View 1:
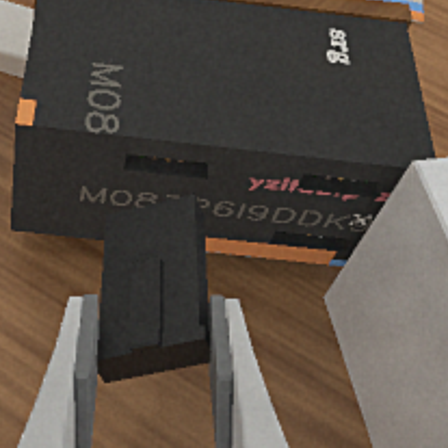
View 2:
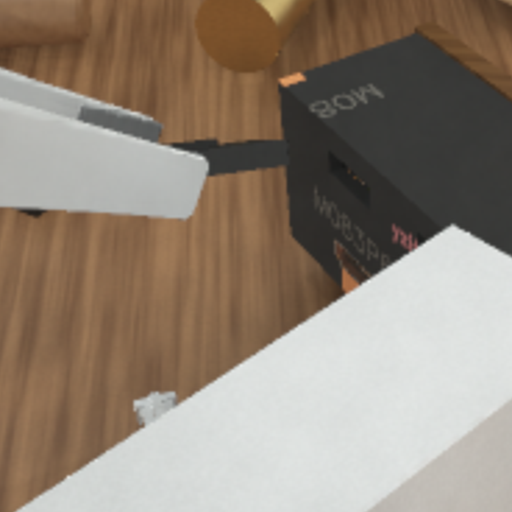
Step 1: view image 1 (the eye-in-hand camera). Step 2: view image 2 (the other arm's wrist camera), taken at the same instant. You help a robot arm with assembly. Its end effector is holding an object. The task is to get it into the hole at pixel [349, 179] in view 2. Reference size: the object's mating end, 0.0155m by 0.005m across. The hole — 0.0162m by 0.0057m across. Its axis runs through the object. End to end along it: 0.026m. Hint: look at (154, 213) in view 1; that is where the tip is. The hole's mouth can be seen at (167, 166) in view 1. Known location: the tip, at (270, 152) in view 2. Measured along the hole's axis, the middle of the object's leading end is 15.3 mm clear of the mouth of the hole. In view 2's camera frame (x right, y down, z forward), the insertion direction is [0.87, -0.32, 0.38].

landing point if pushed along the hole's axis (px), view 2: (338, 127)
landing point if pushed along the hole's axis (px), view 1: (157, 134)
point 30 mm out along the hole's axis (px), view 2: (215, 230)
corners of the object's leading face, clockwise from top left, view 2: (250, 140), (288, 138), (291, 165), (253, 165)
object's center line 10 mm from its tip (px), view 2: (224, 158)
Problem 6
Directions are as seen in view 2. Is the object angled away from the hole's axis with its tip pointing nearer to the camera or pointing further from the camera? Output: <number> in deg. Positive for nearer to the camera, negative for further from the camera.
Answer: -8.1
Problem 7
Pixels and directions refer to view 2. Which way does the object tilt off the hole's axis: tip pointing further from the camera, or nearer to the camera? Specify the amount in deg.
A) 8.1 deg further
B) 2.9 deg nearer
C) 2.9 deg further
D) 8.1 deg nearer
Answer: A
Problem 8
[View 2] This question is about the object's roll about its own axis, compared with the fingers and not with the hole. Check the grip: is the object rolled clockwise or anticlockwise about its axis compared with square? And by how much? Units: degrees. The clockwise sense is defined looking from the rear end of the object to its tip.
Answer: anticlockwise, 20.1 deg
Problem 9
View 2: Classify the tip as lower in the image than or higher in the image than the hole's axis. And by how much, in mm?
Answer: higher, 10 mm
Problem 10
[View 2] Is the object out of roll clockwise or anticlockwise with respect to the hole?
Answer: anticlockwise
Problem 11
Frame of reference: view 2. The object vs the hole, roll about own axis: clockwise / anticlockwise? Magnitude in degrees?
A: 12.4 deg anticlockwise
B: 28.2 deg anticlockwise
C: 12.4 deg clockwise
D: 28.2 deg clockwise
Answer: B
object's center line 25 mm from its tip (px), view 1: (153, 351)
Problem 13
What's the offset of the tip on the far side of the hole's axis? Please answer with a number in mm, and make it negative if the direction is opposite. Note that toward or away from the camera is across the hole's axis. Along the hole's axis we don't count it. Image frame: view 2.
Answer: -4
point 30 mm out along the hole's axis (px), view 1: (163, 330)
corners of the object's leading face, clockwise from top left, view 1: (106, 213), (194, 192), (203, 212), (117, 233)
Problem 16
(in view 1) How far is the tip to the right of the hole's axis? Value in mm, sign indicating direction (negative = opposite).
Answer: -2
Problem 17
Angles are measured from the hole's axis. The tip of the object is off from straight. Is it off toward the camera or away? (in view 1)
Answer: away
